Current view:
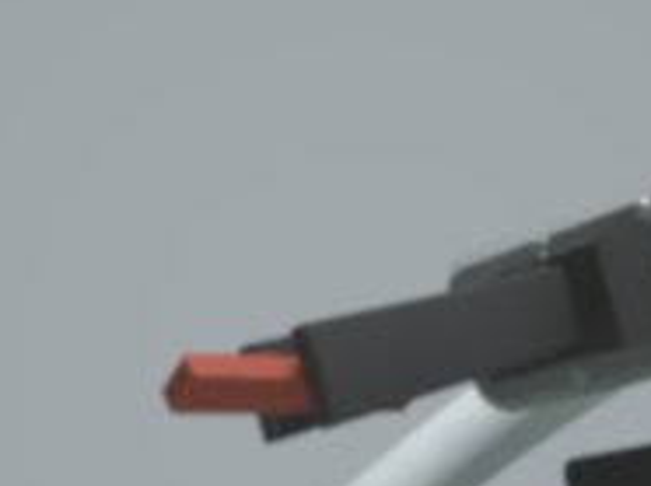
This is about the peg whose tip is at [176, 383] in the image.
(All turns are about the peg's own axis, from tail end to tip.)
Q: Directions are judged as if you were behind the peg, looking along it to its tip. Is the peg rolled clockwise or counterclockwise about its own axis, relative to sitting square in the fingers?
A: clockwise

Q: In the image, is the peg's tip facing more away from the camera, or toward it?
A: toward
